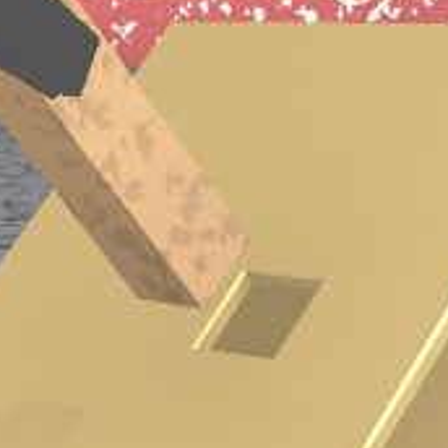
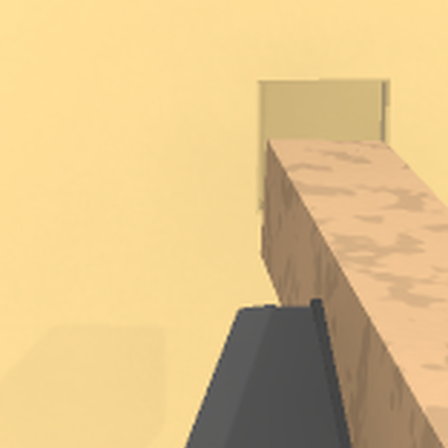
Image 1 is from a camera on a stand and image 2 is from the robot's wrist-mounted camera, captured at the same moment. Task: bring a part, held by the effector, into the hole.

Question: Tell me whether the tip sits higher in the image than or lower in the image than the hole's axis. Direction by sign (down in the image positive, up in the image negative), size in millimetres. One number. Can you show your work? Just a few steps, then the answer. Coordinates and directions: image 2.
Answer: Tip at (321, 197), hole at (322, 146)
Gap along the axis ≈ 9.9 mm
Pushed straight in, it lands at (305, 175)
Its miss has a component of 28.9 px down in the image
Scale that way ≈ 10.73 px/mm
Offset = 28.9 / 10.73 = 2.7 mm
So: 2.7
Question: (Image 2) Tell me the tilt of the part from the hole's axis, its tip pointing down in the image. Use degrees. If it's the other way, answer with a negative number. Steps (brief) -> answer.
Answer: Tip at (321, 197)
30 mm back along its center line: (384, 298)
If it were straight, that would be at (389, 287)
The difference has a component of 10.7 px down in the image
At about 14.21 px/mm, that's 10.7 / 14.21 = 0.8 mm
Its tail end leans asin(0.8 / 30) = 2° that way, so its tip points up in the image
So: -2
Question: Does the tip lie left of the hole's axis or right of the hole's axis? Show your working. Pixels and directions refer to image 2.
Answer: Tip at (321, 197), hole at (322, 146)
Gap along the axis ≈ 9.9 mm
Pushed straight in, it lands at (305, 175)
Its miss has a component of 16.3 px left
Scale that way ≈ 10.71 px/mm
Offset = 16.3 / 10.71 = 1.5 mm
So: left
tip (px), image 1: (196, 271)
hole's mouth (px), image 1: (258, 313)
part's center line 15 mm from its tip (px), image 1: (128, 182)
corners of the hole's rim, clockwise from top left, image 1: (244, 271), (322, 279), (272, 356), (195, 346)
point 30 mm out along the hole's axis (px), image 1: (131, 129)
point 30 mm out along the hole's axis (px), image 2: (385, 216)
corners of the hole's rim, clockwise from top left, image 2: (260, 84), (387, 82), (382, 207), (259, 210)
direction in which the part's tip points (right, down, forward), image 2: [-0.05, -0.34, 0.94]
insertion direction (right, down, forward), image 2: [-0.06, -0.32, 0.95]
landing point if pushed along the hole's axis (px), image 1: (236, 329)
